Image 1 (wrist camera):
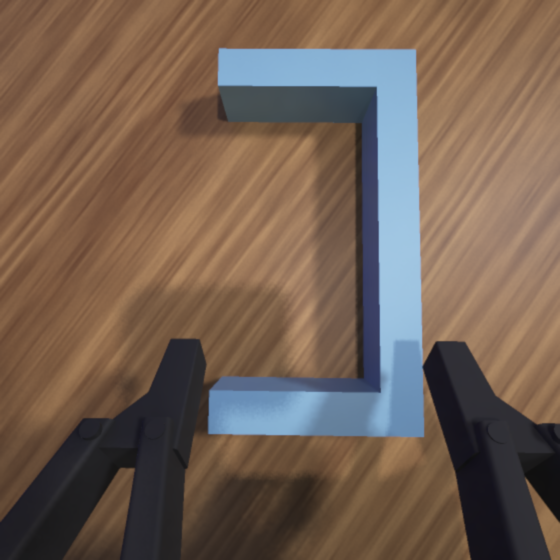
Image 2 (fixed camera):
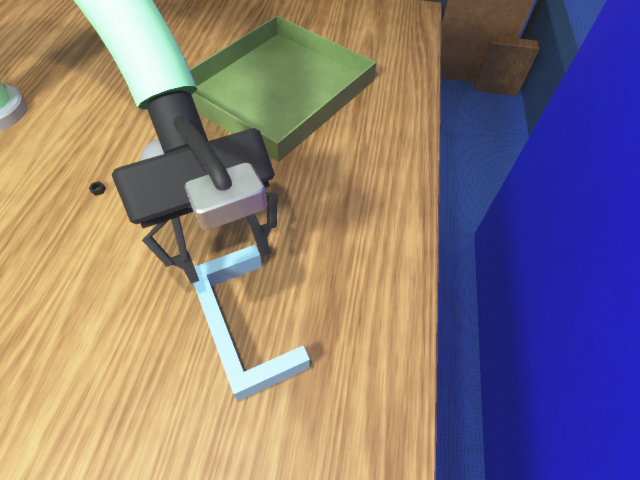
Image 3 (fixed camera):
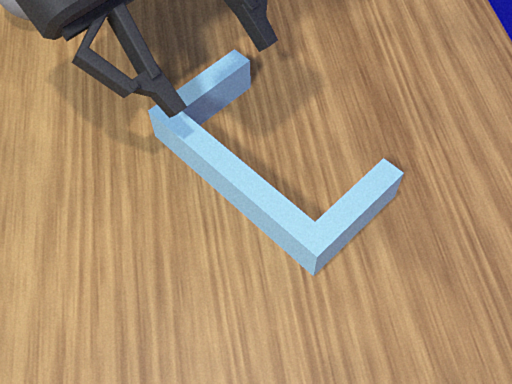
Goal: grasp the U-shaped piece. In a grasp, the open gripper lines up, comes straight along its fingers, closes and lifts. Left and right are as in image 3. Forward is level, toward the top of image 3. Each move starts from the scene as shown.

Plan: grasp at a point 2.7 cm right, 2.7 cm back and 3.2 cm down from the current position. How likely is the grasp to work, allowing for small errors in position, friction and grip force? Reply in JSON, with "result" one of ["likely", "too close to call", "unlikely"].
{"result": "unlikely"}

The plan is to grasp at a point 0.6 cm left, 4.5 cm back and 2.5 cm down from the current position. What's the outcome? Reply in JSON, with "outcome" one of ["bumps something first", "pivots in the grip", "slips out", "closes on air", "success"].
{"outcome": "success"}

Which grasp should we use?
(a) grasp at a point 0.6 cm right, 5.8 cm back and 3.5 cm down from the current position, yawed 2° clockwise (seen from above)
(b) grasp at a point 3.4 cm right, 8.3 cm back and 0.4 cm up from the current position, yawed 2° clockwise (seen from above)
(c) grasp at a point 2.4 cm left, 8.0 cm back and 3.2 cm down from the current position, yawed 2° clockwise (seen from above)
(a)
